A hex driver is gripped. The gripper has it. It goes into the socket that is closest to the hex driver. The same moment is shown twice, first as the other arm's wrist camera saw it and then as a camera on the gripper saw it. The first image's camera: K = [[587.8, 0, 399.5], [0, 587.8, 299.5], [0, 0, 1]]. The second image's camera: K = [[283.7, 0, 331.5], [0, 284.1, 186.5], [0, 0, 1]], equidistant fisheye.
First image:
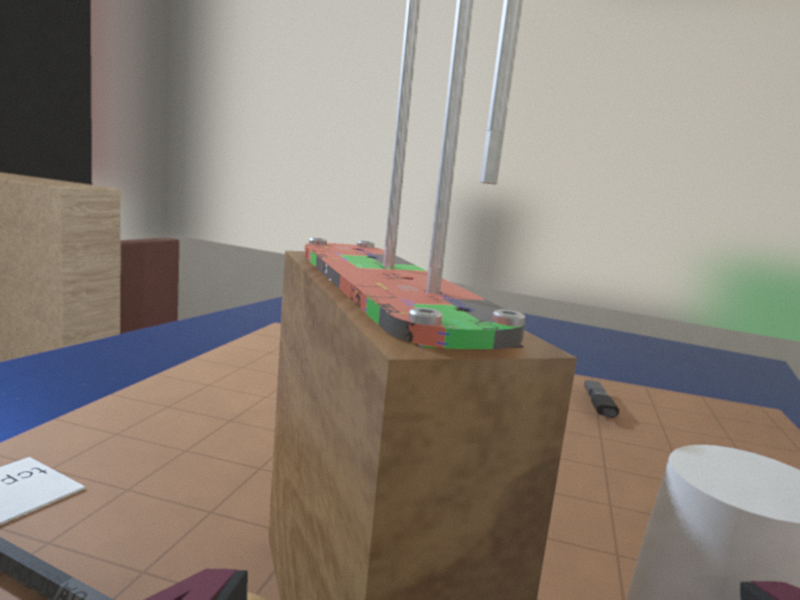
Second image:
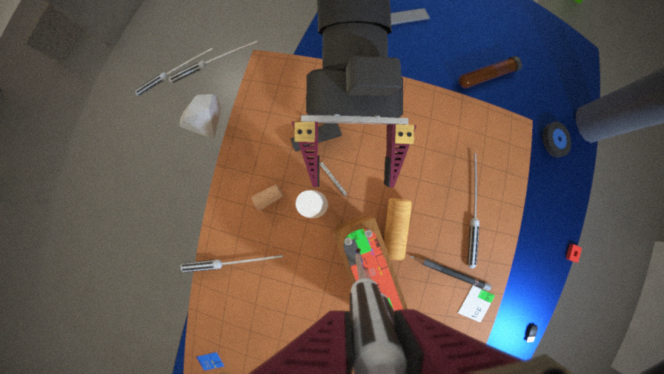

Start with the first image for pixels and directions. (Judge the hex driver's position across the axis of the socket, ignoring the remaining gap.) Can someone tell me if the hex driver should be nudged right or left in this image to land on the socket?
It should be nudged left.

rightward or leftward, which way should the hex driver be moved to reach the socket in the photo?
leftward

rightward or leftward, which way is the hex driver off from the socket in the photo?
rightward
